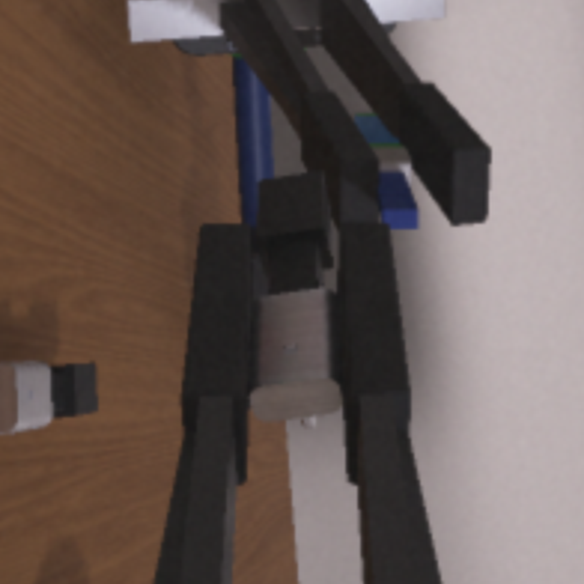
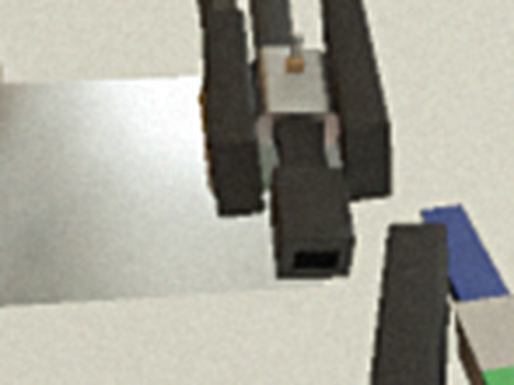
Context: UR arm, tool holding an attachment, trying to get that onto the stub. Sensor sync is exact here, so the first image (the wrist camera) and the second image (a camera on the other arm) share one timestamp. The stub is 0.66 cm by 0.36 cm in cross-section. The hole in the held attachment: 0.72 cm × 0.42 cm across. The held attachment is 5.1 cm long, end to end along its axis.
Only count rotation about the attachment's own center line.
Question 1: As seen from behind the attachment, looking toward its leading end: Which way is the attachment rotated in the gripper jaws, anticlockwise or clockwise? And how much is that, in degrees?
10.4° anticlockwise
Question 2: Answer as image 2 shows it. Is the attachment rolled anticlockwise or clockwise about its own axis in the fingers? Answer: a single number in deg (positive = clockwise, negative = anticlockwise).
10.4
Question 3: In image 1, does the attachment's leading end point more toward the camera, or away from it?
away
